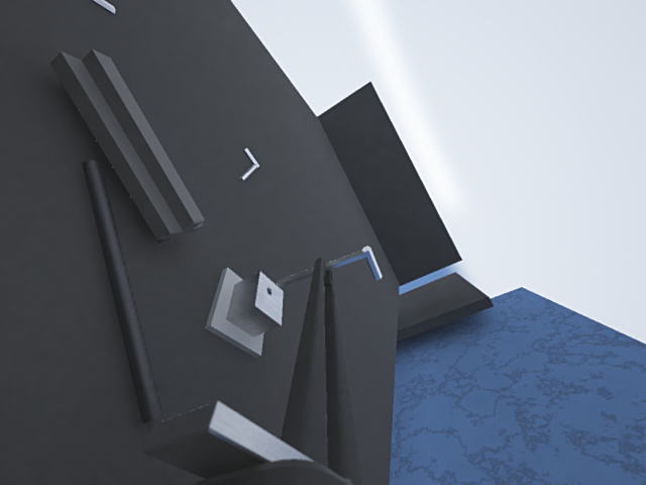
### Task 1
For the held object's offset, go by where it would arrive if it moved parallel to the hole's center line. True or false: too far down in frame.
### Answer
False
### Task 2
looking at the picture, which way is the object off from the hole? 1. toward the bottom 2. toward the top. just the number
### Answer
2
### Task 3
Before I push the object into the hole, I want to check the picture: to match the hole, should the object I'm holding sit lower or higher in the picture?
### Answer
lower
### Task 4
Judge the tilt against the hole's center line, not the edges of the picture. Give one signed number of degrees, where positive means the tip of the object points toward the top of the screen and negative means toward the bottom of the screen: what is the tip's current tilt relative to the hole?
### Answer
6
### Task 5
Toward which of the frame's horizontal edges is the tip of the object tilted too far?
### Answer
Toward the top edge
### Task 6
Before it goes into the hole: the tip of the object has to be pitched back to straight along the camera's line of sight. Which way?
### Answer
Away from the lens
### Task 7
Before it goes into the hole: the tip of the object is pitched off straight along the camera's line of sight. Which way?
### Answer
Toward the lens
